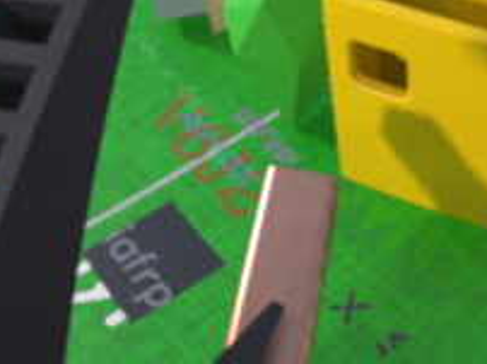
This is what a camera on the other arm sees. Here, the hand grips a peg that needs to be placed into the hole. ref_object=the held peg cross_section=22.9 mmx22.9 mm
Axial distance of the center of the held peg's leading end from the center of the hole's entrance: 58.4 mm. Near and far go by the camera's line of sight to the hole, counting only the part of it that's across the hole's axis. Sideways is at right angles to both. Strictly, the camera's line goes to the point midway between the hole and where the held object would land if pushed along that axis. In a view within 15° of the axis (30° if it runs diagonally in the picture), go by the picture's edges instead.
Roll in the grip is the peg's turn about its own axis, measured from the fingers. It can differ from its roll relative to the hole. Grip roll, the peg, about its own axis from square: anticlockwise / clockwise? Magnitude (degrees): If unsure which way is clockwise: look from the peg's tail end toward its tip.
11.0° anticlockwise
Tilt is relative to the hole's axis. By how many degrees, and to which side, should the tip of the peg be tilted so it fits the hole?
20.3° to the right
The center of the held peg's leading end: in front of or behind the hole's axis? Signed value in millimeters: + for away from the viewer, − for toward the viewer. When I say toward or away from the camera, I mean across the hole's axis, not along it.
-3.3
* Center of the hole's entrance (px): [377, 71]
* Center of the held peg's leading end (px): [304, 184]
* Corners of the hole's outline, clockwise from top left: [347, 39], [406, 58], [407, 102], [350, 83]
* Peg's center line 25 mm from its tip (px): [289, 255]
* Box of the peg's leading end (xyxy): [267, 164, 338, 203]
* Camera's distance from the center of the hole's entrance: 27.8 cm
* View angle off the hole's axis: 52.1°
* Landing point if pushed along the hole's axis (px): [384, 69]
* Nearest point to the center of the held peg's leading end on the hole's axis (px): [297, 185]
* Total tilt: 20.4°
